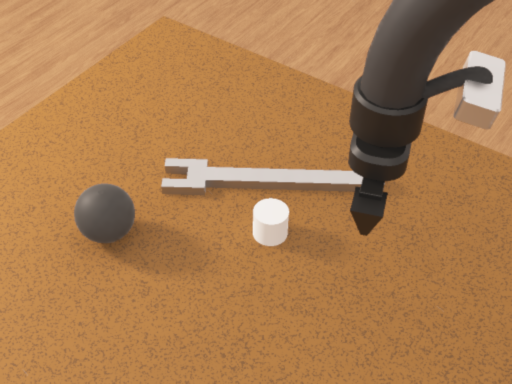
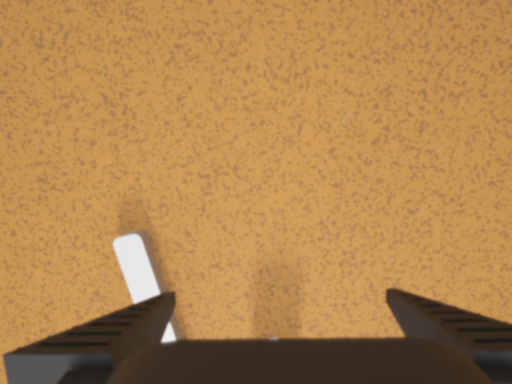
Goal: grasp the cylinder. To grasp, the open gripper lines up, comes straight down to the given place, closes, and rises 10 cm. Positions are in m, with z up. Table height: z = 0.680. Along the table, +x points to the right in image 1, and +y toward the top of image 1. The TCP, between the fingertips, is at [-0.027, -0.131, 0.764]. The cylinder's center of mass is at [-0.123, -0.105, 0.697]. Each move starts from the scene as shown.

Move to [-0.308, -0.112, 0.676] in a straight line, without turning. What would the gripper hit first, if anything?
The ball

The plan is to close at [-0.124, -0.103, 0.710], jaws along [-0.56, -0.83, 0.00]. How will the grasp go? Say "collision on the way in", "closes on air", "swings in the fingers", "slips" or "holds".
holds

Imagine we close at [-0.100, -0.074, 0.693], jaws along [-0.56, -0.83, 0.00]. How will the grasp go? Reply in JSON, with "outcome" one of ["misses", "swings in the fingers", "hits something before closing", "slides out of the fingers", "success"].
{"outcome": "hits something before closing"}

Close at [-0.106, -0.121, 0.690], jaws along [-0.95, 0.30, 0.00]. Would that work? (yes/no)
yes

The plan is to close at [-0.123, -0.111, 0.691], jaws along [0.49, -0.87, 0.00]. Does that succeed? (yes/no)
yes

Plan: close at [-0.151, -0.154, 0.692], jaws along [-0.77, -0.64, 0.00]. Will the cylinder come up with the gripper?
No

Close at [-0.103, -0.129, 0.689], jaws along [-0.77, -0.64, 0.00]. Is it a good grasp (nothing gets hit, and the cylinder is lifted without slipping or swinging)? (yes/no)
no

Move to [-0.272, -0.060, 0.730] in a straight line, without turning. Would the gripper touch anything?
Yes.

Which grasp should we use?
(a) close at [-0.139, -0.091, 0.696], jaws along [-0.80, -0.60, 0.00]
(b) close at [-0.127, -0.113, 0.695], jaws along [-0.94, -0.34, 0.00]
(b)

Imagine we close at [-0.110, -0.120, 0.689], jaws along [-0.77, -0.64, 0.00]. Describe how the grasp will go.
It slips out as the fingers close.

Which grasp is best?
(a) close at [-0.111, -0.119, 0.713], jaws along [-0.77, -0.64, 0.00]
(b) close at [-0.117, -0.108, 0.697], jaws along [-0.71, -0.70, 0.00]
(b)

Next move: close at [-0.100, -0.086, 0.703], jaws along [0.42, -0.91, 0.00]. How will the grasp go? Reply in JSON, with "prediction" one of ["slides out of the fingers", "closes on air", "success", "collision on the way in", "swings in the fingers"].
{"prediction": "closes on air"}

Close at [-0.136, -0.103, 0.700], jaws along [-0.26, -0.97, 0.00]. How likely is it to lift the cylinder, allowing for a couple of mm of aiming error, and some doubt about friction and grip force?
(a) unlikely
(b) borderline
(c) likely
b

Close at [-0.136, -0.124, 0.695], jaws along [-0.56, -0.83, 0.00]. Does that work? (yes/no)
yes
